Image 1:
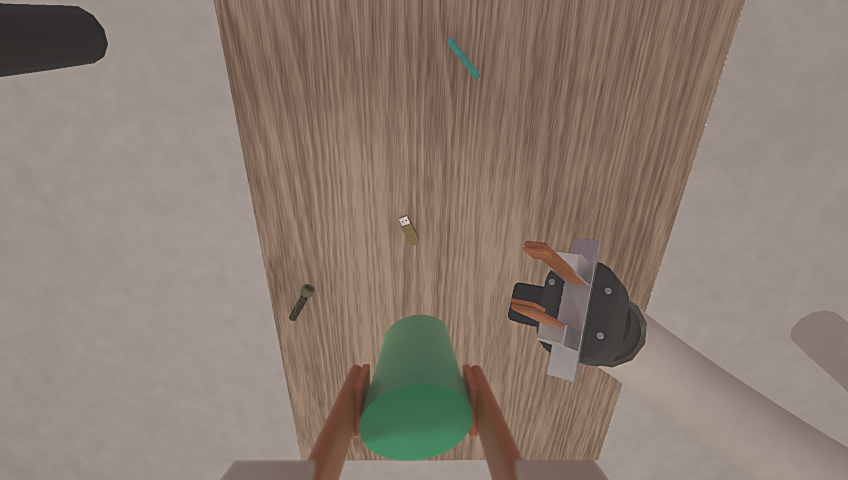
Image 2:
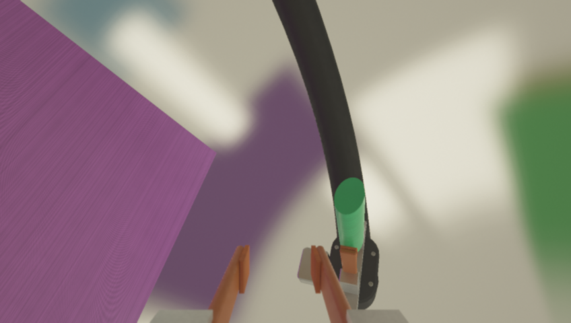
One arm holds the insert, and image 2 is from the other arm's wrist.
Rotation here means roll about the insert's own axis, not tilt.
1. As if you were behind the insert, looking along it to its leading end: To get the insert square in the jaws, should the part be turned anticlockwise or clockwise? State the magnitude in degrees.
Clockwise, 10 degrees
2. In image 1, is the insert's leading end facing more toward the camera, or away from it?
Away
